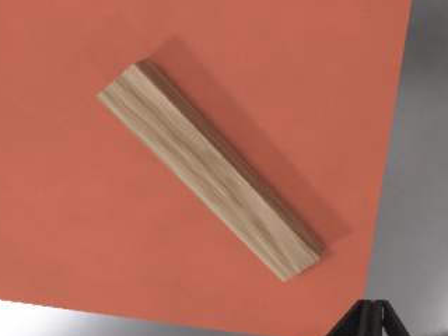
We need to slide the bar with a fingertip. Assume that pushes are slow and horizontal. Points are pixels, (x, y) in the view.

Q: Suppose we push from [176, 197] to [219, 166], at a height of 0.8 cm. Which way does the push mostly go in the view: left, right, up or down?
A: right

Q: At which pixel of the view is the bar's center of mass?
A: [220, 178]

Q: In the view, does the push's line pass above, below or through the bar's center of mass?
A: Above it

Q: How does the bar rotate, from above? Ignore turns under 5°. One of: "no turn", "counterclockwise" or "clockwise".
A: clockwise
